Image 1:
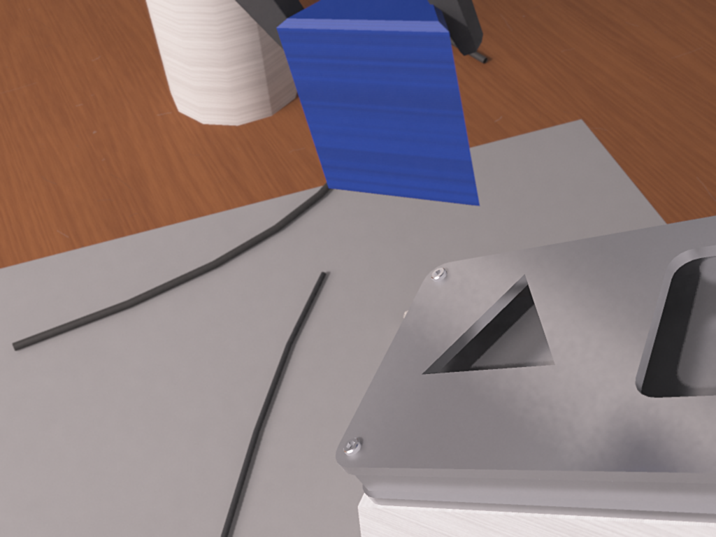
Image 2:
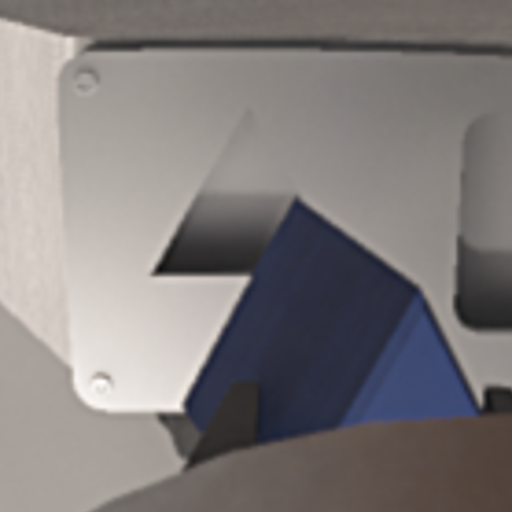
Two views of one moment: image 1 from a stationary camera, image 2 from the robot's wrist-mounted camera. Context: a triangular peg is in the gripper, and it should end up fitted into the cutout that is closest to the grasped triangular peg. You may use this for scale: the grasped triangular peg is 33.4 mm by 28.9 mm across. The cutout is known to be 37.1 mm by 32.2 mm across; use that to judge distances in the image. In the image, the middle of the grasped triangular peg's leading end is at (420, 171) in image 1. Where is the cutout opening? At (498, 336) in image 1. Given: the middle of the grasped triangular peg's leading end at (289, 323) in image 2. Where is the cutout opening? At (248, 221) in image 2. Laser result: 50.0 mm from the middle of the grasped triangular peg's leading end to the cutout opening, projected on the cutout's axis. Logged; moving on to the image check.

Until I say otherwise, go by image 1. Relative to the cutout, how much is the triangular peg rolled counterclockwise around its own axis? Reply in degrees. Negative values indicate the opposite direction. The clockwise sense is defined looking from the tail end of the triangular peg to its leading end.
-1

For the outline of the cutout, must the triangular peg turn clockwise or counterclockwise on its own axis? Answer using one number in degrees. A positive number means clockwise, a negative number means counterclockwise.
-1

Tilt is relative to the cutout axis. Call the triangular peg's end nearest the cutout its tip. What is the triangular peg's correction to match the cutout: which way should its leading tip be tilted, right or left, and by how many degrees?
Right, 16 degrees

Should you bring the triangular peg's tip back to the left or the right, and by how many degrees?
The right, 16°

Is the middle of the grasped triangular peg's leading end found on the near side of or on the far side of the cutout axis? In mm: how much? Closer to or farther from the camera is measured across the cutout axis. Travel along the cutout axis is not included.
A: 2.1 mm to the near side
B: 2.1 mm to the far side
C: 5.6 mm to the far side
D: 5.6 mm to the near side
D

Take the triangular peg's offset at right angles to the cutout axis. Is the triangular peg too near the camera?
Yes

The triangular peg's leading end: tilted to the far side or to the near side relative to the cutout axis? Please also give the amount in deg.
15° to the far side

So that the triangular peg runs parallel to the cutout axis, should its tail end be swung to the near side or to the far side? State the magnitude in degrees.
15° to the far side

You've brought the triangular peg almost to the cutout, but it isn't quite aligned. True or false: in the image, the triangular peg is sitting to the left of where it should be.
False

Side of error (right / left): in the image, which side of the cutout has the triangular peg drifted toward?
Right
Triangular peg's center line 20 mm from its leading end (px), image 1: (401, 90)
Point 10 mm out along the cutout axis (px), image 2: (245, 237)
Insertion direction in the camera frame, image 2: [0.00, -0.44, 0.90]
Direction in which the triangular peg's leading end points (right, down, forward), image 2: [-0.37, -0.42, 0.83]
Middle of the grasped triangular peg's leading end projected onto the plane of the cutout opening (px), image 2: (293, 223)
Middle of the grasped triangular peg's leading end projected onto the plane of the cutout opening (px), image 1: (527, 333)

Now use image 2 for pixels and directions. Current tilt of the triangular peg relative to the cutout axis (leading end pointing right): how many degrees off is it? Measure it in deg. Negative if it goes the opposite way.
-22

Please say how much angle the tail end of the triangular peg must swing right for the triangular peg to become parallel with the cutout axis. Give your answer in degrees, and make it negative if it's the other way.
-22
